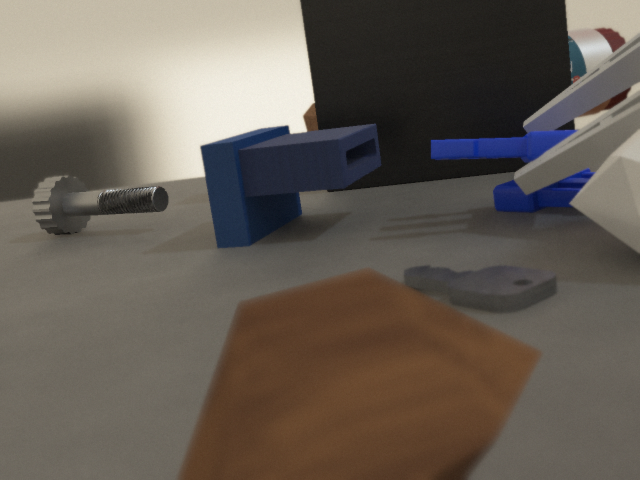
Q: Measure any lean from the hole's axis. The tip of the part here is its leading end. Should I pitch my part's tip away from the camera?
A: Yes.
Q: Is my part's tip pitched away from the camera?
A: No.
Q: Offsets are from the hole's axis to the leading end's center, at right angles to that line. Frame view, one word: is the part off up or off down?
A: down
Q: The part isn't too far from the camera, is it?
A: No, it isn't.
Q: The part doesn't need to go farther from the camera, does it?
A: Yes, it does.
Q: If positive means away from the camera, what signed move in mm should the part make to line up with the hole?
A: +11.1 mm
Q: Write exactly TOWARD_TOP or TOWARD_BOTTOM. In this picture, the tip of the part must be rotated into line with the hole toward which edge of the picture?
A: TOWARD_BOTTOM
